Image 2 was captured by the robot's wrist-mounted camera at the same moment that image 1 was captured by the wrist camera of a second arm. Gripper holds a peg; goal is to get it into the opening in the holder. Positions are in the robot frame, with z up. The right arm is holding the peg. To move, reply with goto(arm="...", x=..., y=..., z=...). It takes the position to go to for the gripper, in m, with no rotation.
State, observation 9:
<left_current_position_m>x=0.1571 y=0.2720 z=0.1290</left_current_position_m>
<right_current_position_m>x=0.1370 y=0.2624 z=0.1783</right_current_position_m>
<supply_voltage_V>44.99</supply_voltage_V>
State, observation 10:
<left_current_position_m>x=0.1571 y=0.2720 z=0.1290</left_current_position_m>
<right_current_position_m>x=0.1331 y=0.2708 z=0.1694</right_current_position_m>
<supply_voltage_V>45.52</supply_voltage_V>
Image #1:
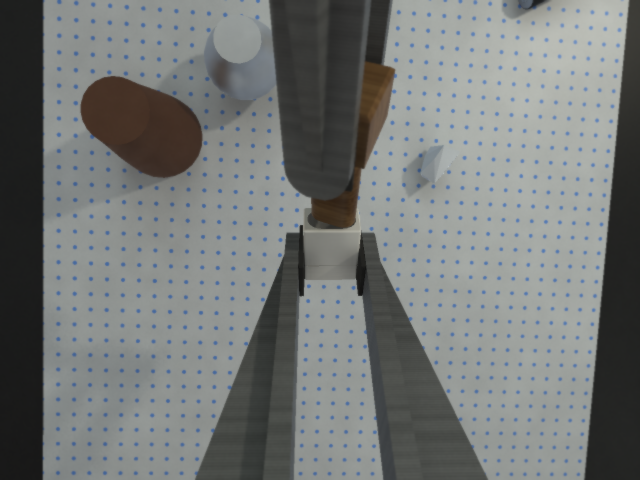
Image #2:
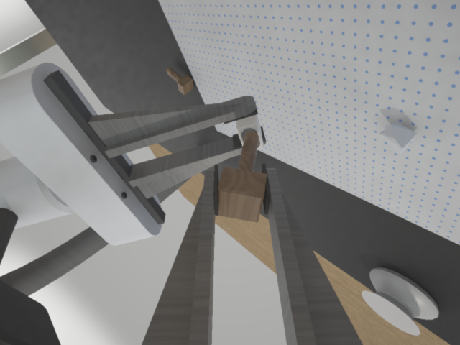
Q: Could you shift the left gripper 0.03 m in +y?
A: goto(arm="left", x=0.1571, y=0.3020, z=0.1290)

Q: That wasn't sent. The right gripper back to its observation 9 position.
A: goto(arm="right", x=0.1370, y=0.2624, z=0.1783)

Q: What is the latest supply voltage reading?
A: 45.52 V
